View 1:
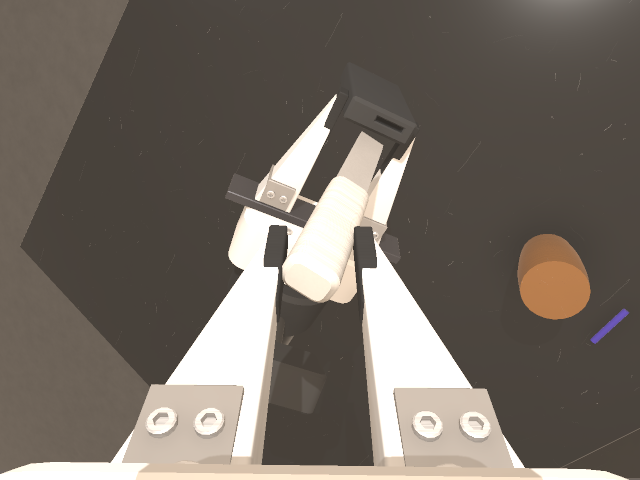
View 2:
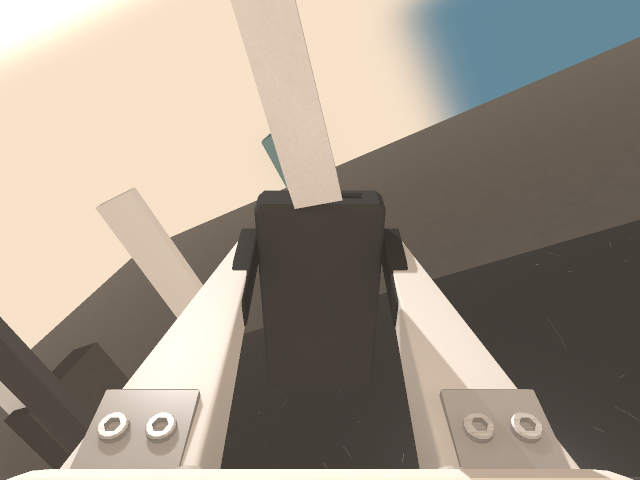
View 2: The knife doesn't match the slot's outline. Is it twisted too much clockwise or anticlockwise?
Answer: clockwise
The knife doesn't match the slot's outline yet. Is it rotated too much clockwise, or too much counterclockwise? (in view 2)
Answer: It's rotated too much clockwise.
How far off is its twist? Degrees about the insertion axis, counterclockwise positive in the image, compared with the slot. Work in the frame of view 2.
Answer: -5
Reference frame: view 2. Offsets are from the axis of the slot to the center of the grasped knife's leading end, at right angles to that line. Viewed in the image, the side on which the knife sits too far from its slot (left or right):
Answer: Left
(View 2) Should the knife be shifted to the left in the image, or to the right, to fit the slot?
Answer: It should be shifted to the right.
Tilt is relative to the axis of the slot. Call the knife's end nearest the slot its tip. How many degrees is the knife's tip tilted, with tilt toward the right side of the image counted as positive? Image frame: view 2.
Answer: 14°
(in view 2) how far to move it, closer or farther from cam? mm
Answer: farther, 9.6 mm
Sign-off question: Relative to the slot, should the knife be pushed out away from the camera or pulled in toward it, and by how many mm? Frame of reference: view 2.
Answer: Out away from the camera, 9.6 mm
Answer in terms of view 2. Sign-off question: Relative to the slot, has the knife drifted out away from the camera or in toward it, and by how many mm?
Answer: In toward the camera, 9.6 mm
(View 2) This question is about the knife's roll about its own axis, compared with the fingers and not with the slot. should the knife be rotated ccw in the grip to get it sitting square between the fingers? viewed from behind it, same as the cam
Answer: yes
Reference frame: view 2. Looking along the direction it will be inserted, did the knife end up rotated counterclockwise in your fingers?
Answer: No
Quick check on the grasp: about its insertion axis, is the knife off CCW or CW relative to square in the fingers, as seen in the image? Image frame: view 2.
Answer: CW
